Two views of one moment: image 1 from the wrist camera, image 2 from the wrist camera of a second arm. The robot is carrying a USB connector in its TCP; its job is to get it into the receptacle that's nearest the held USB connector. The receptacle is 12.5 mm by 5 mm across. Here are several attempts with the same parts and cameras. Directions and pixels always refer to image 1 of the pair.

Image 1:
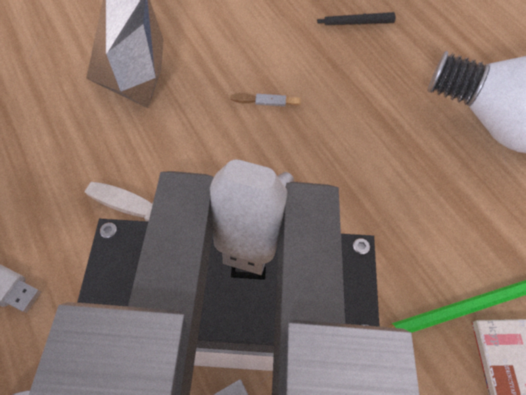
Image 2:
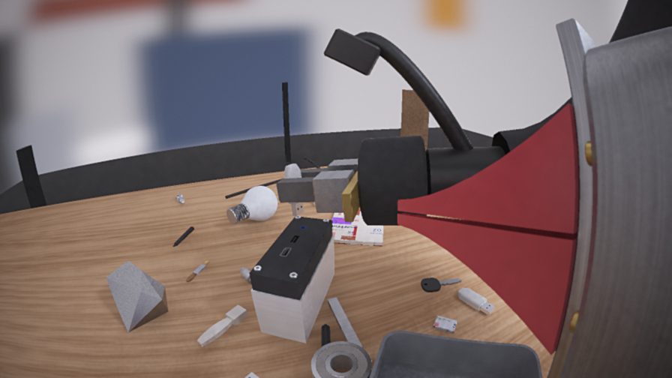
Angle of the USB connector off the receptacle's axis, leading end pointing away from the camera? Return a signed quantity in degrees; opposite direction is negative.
-6
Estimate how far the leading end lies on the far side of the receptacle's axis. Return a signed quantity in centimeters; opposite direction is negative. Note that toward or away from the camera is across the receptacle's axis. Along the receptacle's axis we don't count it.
-0.6
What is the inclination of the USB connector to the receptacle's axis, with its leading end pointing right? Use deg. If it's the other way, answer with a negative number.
-4
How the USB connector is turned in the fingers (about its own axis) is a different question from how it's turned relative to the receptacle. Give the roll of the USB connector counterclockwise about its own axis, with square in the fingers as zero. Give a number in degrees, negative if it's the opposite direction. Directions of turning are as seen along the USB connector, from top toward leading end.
-13
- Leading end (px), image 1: (244, 262)
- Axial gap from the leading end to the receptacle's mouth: 2.7 cm

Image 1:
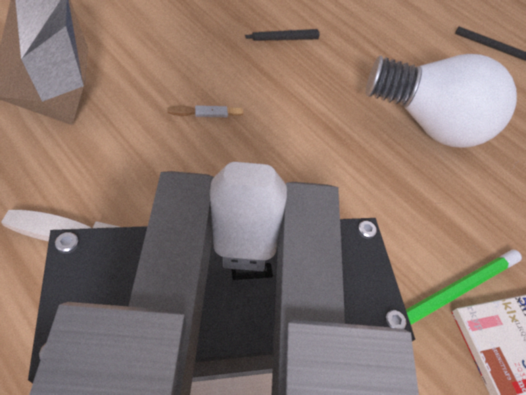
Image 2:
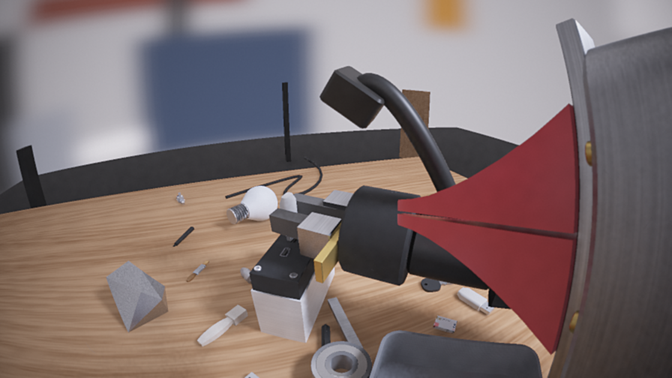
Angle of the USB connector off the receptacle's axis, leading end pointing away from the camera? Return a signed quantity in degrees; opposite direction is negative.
2
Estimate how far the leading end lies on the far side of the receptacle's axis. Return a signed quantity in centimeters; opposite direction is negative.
0.0
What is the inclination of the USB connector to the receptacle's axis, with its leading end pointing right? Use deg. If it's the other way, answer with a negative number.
5
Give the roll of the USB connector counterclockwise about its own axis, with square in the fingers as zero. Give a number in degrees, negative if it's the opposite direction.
0
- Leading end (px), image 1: (244, 262)
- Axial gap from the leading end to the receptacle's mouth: 0.3 cm

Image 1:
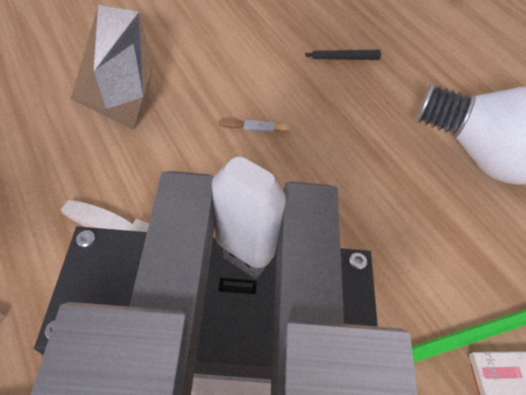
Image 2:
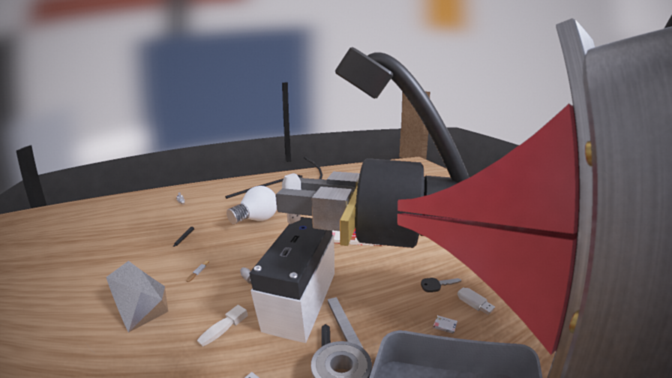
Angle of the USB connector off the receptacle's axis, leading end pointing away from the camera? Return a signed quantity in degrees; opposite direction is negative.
0
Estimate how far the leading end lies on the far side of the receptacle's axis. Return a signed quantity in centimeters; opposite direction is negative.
0.0
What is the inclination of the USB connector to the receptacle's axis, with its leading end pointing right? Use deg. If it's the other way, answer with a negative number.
0
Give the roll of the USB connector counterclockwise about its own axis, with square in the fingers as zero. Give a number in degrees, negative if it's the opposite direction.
-30
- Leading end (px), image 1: (243, 262)
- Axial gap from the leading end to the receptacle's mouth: 1.8 cm

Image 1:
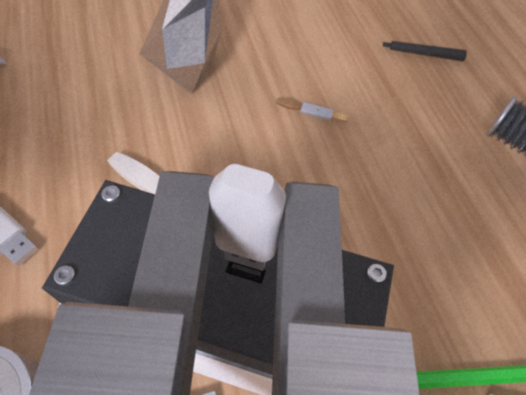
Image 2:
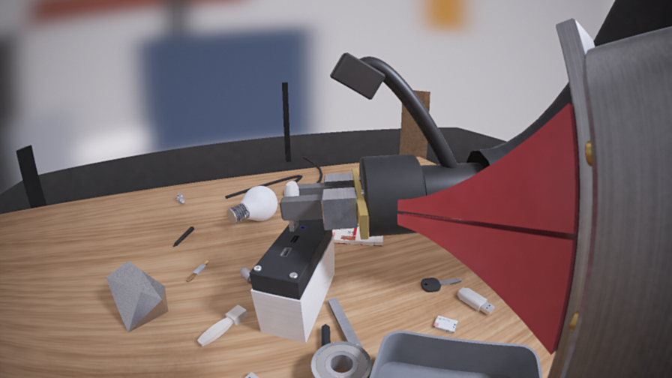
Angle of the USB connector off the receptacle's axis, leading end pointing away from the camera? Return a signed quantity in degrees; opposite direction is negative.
0
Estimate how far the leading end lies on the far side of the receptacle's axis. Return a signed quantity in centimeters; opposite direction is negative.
0.0
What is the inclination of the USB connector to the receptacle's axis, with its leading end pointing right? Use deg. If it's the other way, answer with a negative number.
0
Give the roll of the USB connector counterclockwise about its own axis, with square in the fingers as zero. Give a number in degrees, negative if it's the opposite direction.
-13
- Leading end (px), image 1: (246, 258)
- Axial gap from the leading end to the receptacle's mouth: 1.1 cm

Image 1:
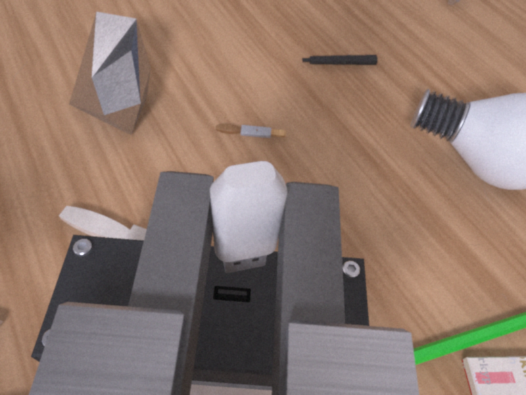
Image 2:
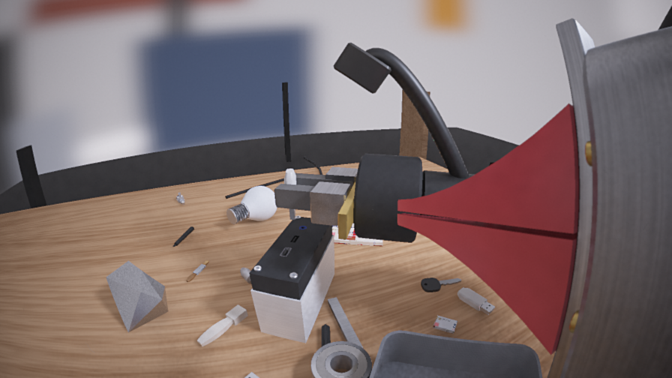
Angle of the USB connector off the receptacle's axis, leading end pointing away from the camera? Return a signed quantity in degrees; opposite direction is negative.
0
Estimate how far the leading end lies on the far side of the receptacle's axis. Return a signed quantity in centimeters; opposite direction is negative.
0.1
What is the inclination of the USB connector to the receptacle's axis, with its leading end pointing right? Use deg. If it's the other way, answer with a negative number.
0
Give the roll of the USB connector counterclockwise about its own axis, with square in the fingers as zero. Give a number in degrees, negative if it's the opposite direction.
17
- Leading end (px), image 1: (244, 262)
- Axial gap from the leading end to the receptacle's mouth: 2.2 cm
